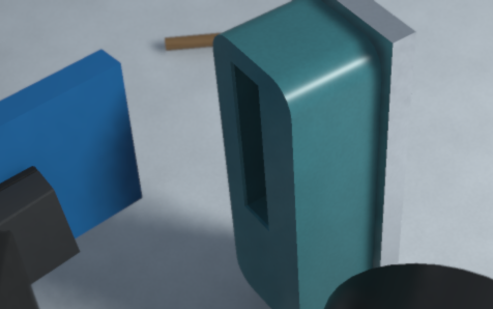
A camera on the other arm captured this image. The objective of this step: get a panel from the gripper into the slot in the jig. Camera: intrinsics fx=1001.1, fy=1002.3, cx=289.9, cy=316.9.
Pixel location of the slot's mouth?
[250, 151]
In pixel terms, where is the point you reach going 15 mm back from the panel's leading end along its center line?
[69, 157]
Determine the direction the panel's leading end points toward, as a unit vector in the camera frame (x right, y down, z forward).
[0.73, -0.53, 0.43]
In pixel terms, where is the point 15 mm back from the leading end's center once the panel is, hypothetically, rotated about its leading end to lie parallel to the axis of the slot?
[65, 155]
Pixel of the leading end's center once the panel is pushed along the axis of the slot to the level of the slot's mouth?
[188, 96]
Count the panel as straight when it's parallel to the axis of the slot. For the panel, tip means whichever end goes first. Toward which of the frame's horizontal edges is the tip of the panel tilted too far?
Toward the top edge
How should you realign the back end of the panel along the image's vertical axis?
Tilt it up
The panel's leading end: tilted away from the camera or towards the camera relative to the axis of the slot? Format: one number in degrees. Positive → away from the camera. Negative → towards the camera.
7
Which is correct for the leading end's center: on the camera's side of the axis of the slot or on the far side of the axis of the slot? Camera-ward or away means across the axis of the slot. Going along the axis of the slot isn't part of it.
far side
